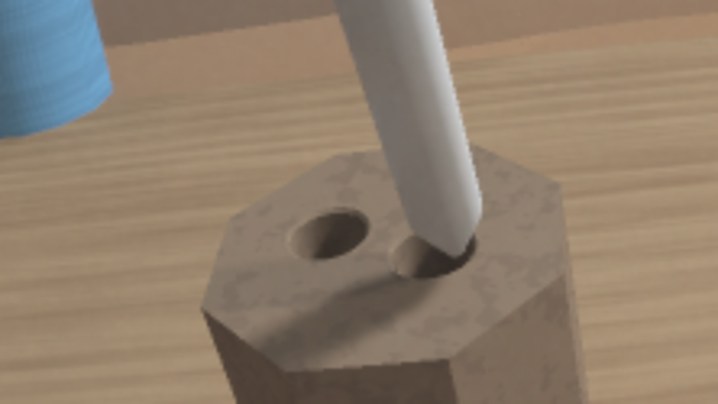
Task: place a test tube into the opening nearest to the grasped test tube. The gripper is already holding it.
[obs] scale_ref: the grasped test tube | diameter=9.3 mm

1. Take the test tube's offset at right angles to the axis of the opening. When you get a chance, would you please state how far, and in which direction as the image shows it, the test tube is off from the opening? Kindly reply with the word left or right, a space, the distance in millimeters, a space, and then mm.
right 3 mm
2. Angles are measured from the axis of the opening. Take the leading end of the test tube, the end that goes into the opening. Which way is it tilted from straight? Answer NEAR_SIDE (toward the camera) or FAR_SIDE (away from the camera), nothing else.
FAR_SIDE
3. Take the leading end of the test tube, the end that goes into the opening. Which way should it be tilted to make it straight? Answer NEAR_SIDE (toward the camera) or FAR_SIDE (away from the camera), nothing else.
NEAR_SIDE
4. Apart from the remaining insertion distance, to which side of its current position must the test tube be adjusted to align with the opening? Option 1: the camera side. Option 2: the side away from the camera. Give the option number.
2
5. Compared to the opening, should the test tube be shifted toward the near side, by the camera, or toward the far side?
Toward the far side, 3 mm.
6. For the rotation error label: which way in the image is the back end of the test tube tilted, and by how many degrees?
Left, 3.1°
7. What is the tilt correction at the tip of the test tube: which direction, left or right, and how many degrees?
Left, 3.1°
